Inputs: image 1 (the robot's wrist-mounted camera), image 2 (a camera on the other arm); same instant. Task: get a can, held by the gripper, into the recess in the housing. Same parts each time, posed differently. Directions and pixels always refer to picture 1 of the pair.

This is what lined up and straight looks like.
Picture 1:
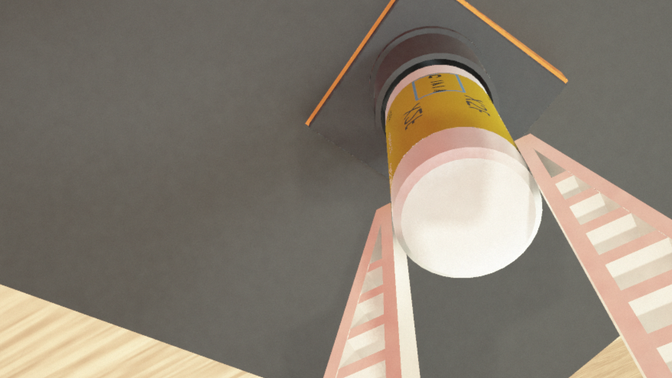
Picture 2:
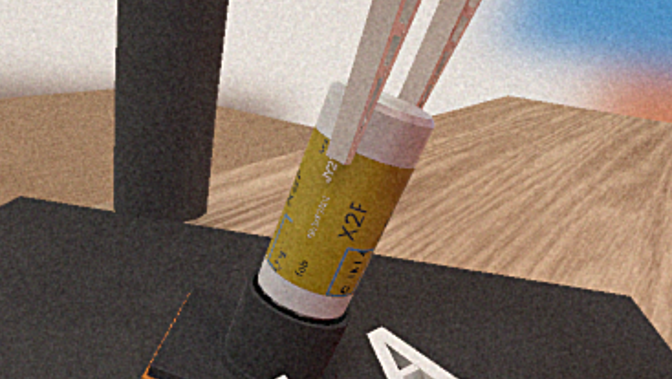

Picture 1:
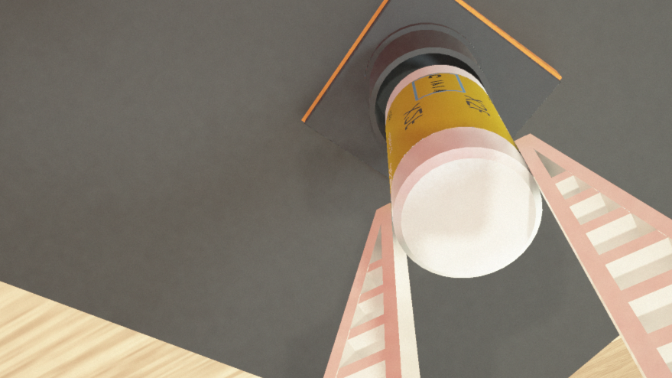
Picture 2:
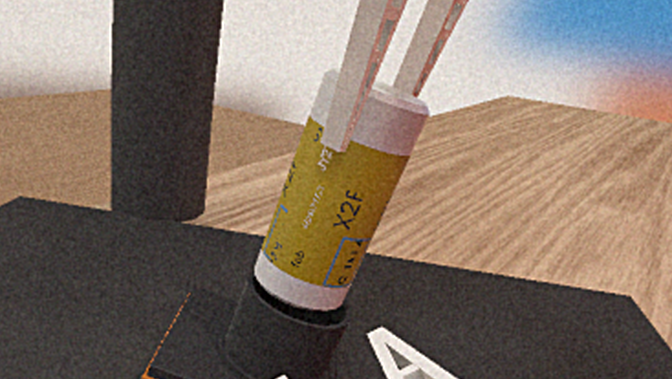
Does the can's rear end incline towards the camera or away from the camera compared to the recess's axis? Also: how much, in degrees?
away, 1°

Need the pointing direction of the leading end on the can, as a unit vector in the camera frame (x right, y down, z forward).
[0.00, -0.46, 0.89]

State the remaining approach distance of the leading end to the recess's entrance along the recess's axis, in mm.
3 mm

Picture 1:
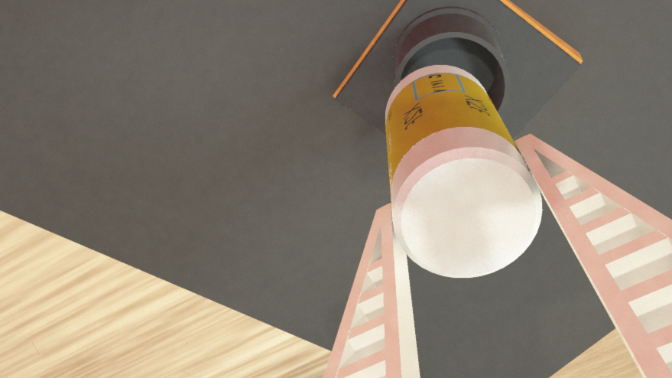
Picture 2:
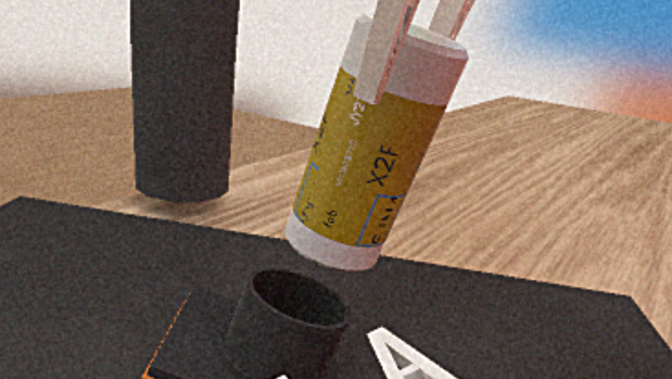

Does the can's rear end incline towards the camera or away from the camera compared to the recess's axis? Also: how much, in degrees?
towards, 1°

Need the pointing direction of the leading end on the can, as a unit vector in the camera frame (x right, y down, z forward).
[0.00, -0.46, 0.89]

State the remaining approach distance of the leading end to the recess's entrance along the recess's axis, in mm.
21 mm

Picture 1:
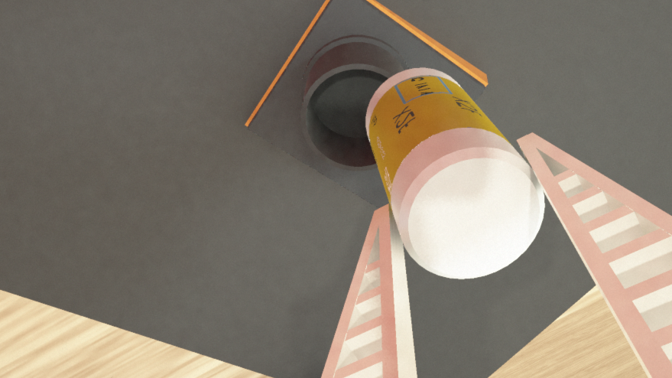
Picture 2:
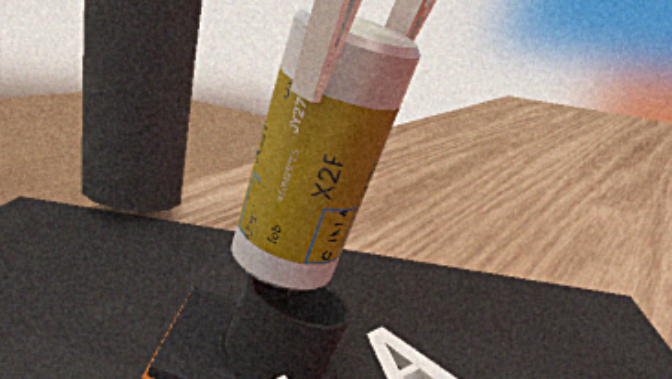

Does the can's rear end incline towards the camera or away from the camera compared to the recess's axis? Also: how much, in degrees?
towards, 2°

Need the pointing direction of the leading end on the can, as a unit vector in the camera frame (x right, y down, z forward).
[-0.11, -0.45, 0.89]

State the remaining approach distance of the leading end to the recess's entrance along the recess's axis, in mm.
18 mm
